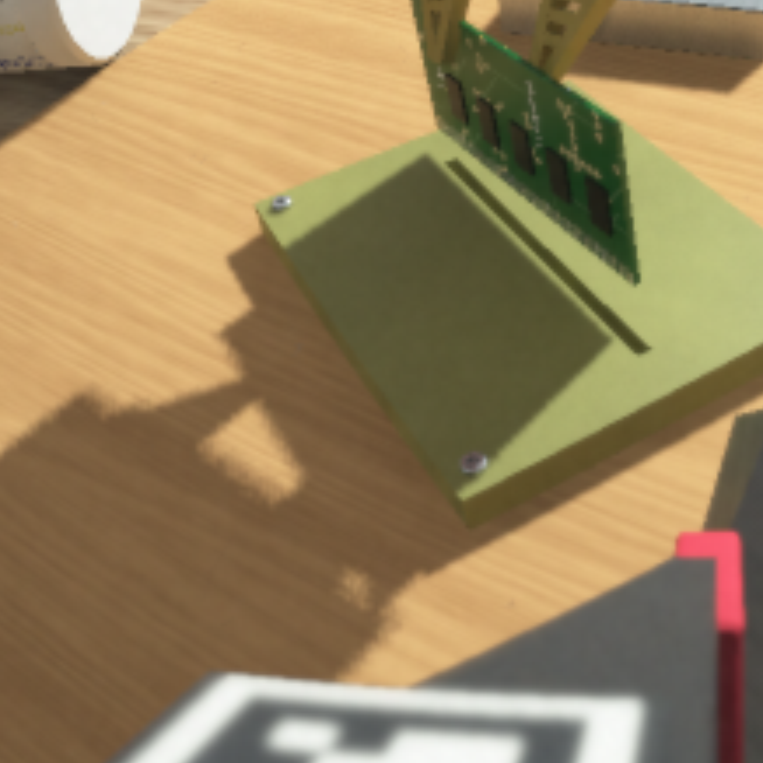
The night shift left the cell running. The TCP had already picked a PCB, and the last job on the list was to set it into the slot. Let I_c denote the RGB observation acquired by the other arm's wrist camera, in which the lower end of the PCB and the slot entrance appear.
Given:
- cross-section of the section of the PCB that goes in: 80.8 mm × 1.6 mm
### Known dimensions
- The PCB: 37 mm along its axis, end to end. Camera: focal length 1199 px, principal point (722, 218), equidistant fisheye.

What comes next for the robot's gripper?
Tilt the PCB's back end 2° to the right, pivoting on its leading end. Roll it 2° clockwise, as seen from its back end. Shift the PCB 10.2 mm toward the viewer. Then slide it straight in.
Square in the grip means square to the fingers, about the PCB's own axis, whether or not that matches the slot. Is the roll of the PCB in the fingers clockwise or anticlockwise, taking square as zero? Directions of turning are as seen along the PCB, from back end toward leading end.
Clockwise
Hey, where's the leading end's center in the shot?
(527, 197)
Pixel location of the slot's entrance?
(535, 246)
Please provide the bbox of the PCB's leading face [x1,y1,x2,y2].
[440, 128, 635, 282]
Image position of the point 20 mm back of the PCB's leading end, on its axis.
(513, 118)
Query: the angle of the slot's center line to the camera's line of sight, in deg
52
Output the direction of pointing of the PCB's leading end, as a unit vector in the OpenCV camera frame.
[0.05, 0.80, 0.60]
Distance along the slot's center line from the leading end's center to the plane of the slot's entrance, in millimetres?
5.7 mm
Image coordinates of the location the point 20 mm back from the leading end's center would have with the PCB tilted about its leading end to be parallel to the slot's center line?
(517, 118)
